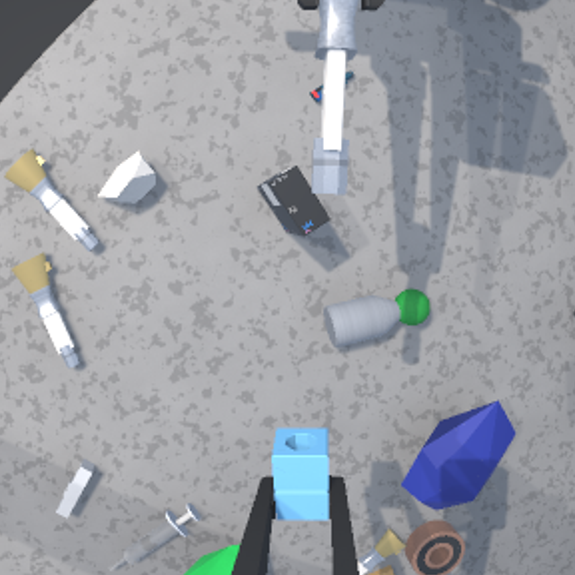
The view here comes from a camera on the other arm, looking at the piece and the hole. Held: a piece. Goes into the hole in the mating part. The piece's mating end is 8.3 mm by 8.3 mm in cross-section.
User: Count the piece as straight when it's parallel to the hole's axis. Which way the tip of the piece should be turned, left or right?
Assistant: It should be turned to the right.
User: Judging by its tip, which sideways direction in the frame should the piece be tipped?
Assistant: Right
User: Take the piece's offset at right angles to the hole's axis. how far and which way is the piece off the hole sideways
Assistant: 8.3 mm right
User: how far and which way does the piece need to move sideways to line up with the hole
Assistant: 8.3 mm left
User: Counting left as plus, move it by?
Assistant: 8.3 mm
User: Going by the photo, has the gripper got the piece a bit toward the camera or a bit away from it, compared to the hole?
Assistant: A bit away from the camera, 3.6 mm.
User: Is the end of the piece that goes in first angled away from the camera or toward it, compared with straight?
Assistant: toward
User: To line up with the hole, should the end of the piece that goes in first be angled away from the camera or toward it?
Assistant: away
